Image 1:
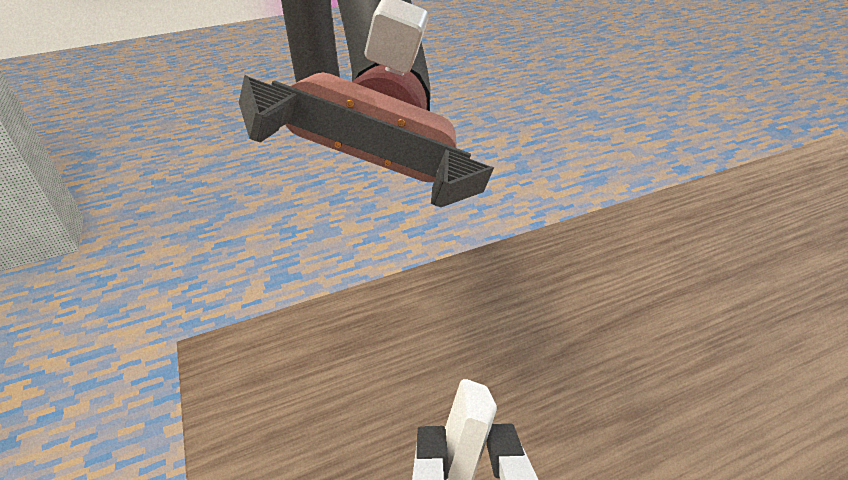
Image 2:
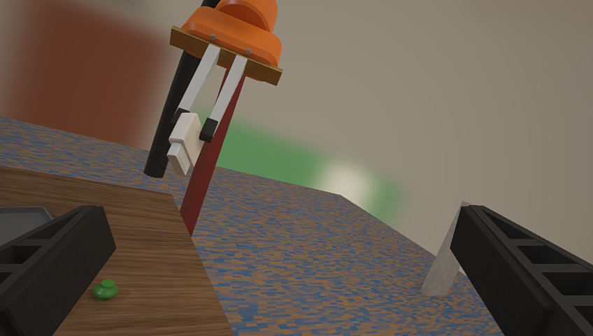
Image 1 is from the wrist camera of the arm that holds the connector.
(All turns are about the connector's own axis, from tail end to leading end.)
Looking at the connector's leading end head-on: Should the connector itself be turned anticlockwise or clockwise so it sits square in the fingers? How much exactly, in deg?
20.7° clockwise
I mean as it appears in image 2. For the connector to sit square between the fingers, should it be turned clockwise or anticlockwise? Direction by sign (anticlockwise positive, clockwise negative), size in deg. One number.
-20.7
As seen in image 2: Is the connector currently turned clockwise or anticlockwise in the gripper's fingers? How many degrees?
20.7° anticlockwise
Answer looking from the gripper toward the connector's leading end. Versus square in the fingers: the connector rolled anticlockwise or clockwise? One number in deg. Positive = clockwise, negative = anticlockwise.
20.7
